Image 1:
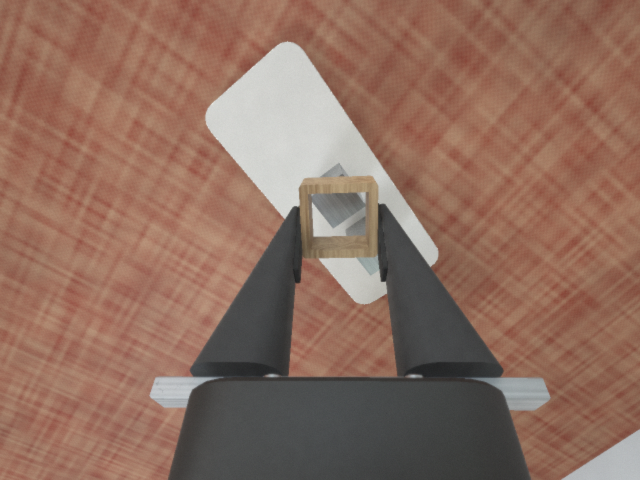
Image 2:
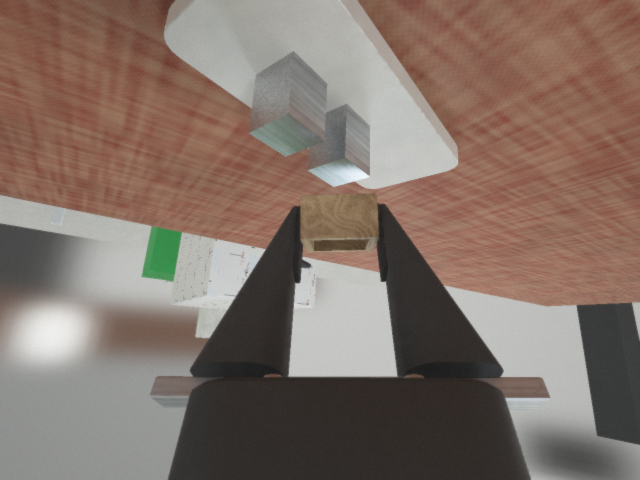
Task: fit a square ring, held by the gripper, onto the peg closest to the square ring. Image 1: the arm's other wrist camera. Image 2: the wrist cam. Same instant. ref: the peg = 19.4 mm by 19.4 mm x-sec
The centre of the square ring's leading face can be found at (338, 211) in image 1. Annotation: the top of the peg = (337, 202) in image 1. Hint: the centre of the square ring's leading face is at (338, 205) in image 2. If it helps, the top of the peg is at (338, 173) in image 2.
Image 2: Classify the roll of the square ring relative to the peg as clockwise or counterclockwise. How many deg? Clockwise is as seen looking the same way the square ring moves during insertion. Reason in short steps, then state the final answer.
Across its leading end, its midline runs from (303, 206) to (373, 204)
Matched to the peg, that would run from (311, 212) to (369, 198)
So it's rolled about 35° clockwise
Final answer: clockwise, 35°
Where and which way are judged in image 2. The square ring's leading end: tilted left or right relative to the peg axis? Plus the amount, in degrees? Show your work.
Leading end at (338, 205)
10 mm back along its center line: (339, 228)
If it were straight, that would be at (337, 228)
The difference has a component of 1.4 px right
At about 2.4 px/mm, that's 1.4 / 2.4 = 0.6 mm
Its rear end leans asin(0.6 / 10) = 3° that way, so its leading end points left
Final answer: left, 3°
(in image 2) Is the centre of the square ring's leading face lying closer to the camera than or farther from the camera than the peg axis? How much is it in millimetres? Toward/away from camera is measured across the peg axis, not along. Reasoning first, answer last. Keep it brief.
Image 2: leading end at (338, 205), peg at (338, 173)
Image 1: leading end at (338, 211), peg at (337, 202)
Let g be the gap along the axis, d the offset away from image 2's camera, and s the offset to the right in image 2
s ≈ 0.4 mm
In image 2 it looks 13.5 mm out along the axis: 0.89 g + 0.46 d = 13.5
In image 1 it looks 3.9 mm out along the axis: 0.3 g - 0.94 d - 0.18 s = 3.9
Solving: g = 14.9 mm, d = 0.5 mm
Final answer: farther, 0.5 mm
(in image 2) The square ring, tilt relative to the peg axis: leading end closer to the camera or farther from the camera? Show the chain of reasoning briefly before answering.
If it were straight, the square ring would be seen about 68° from end-on
It's seen about 72° from end-on
Its rear end leans 72 - 68 = 4° farther from the camera, so its leading end points closer to the camera
Final answer: closer
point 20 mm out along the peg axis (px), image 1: (340, 216)
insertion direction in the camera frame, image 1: [-0.01, -0.40, 0.91]
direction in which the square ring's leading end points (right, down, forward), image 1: [0.05, -0.34, 0.94]
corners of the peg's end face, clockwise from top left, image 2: (307, 170), (345, 157), (369, 176), (333, 186)
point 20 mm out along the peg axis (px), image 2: (337, 216)
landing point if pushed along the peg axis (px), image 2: (339, 174)
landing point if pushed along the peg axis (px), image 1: (336, 200)
